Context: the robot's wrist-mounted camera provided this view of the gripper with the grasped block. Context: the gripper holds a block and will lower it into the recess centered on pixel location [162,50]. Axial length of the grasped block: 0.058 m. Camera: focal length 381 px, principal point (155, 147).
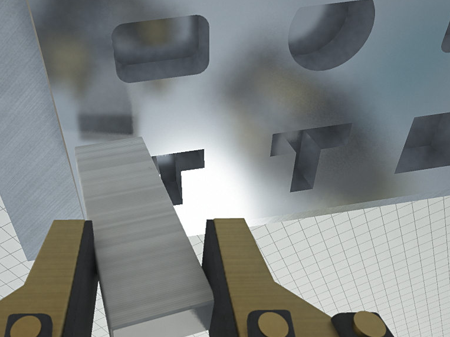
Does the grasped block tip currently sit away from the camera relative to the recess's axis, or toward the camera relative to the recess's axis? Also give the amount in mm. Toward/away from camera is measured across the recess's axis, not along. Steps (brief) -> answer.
Tip at (109, 154), recess at (162, 50)
Gap along the axis ≈ 8.0 mm
Pushed straight in, it lands at (108, 141)
Its miss has a component of 79.6 px away from the camera
Scale that way ≈ 2.88 px/mm
Offset = 79.6 / 2.88 = 27.6 mm
Answer: away, 27.6 mm

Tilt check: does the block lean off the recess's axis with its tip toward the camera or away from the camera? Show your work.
If it were straight, the block would be seen about 35° from end-on
It's seen about 38° from end-on
Its tail end leans 38 - 35 = 3° away from the camera, so its tip points toward the camera
Answer: toward

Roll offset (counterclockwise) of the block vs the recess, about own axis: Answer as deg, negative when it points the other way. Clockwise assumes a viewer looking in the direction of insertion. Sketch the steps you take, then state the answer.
Across its tip, its midline runs from (76, 160) to (140, 149)
Matched to the recess, that would run from (77, 162) to (140, 147)
So it's rolled about 5° clockwise
Answer: -5

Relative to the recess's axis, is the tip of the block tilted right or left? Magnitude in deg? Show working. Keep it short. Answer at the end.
Tip at (109, 154)
50 mm back along its center line: (153, 292)
If it were straight, that would be at (117, 293)
The difference has a component of 34.7 px right
At about 4.77 px/mm, that's 34.7 / 4.77 = 7.3 mm
Its tail end leans asin(7.3 / 50) = 8° that way, so its tip points left
Answer: left, 8°

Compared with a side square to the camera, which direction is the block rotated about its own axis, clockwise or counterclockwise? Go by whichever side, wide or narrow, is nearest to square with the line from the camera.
clockwise

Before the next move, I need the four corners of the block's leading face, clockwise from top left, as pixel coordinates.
(75, 147), (140, 136), (140, 162), (78, 172)

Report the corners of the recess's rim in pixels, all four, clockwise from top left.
(109, 25), (209, 13), (209, 72), (118, 84)

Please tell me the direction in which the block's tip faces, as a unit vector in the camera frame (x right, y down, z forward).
[-0.28, -0.58, 0.77]

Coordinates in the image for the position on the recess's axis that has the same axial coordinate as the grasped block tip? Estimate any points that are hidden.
(166, 60)

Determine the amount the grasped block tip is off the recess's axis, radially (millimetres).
35.0 mm
